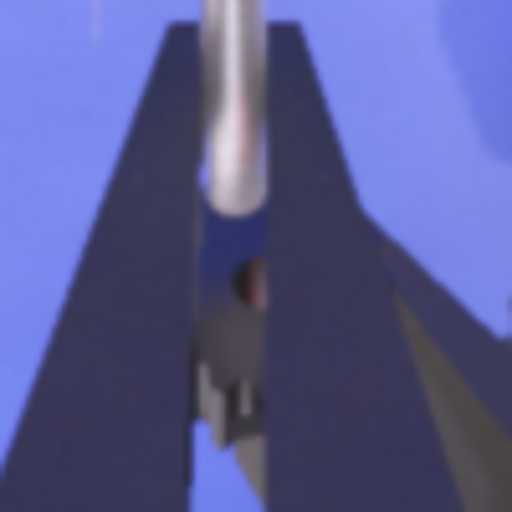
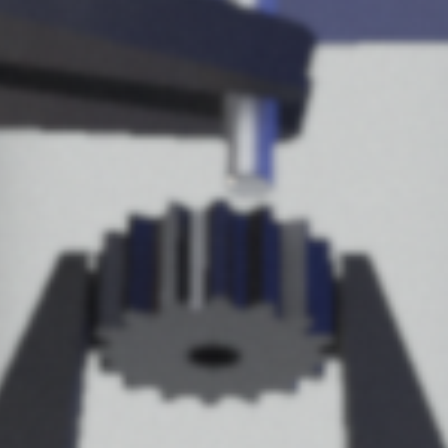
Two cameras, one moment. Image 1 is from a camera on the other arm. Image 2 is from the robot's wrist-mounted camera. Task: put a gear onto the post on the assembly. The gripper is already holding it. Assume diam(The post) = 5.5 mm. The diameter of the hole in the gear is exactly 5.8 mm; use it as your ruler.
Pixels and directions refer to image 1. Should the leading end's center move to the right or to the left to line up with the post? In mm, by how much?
left, 2.3 mm
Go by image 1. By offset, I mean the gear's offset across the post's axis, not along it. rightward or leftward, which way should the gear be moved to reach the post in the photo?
leftward
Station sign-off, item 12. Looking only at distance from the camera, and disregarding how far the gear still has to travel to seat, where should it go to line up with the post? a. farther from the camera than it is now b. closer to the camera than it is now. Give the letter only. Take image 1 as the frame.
a
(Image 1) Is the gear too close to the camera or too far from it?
Too close
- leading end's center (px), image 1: (261, 282)
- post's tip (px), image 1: (236, 192)
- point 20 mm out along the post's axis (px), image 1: (238, 307)
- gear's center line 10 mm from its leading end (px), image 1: (261, 337)
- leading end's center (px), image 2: (215, 258)
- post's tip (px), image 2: (250, 189)
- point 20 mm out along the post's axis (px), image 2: (249, 358)
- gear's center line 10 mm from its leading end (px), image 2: (213, 345)
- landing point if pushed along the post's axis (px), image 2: (216, 177)
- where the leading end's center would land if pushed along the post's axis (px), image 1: (261, 224)
